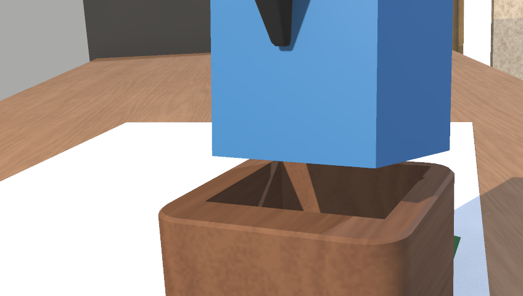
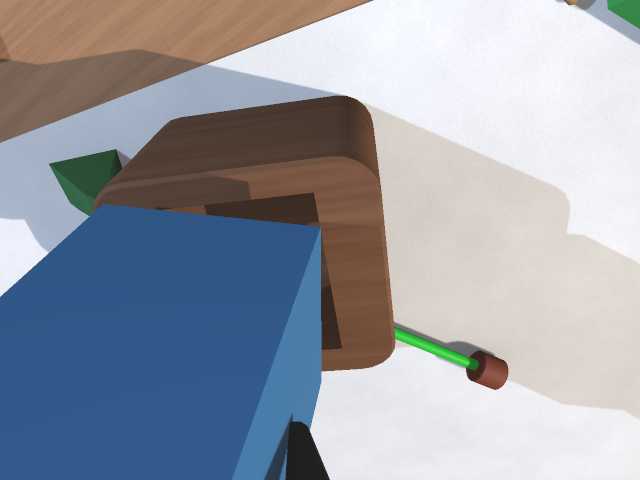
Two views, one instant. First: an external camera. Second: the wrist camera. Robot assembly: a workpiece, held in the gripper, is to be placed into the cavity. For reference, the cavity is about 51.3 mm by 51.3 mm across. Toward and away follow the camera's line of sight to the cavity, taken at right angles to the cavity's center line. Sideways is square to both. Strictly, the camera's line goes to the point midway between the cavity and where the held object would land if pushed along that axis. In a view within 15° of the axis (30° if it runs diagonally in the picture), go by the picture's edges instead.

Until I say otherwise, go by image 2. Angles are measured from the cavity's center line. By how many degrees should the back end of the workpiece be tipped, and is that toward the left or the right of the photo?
7°, toward the right.

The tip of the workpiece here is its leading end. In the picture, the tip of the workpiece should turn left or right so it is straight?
left

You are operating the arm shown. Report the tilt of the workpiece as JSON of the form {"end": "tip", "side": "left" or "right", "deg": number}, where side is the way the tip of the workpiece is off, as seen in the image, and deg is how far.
{"end": "tip", "side": "right", "deg": 7}

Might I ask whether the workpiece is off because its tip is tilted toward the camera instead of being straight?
Yes

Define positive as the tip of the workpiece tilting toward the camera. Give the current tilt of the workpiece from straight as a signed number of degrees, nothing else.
5

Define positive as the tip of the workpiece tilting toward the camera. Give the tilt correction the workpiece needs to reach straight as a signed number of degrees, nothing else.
-5

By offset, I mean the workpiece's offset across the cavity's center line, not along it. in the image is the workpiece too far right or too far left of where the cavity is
too far left

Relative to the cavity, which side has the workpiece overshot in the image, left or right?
Left

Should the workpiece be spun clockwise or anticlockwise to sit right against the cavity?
anticlockwise

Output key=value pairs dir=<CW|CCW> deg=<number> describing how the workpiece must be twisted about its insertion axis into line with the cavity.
dir=CCW deg=9

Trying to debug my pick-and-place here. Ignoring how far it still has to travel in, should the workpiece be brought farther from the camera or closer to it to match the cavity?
Farther
